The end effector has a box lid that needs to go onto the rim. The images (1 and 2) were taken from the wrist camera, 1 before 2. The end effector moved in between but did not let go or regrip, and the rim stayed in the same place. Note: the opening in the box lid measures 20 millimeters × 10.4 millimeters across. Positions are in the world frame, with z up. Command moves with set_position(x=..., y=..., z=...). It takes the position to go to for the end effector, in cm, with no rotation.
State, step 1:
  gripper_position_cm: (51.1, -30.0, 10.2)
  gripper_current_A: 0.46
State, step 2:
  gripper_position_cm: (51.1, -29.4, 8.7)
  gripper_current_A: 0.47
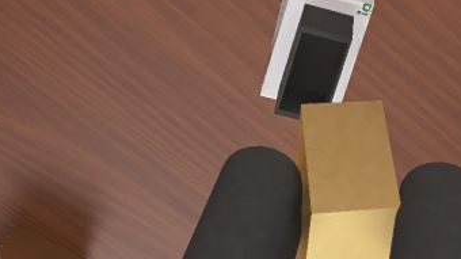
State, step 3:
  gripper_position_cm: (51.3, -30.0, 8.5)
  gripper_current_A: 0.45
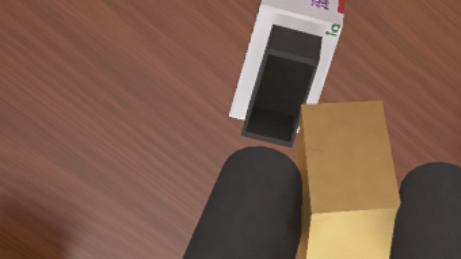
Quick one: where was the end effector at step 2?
(51.1, -29.4, 8.7)
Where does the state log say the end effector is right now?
(51.3, -30.0, 8.5)
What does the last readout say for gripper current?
0.45 A
